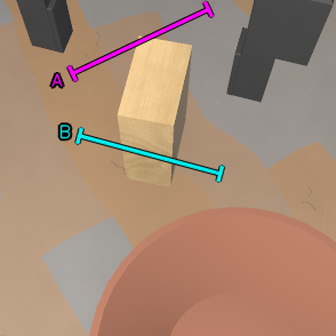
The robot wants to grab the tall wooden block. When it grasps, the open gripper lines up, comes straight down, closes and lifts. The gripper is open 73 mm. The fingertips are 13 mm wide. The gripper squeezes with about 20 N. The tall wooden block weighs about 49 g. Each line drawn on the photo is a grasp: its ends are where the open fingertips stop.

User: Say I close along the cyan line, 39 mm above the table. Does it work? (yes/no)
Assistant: yes
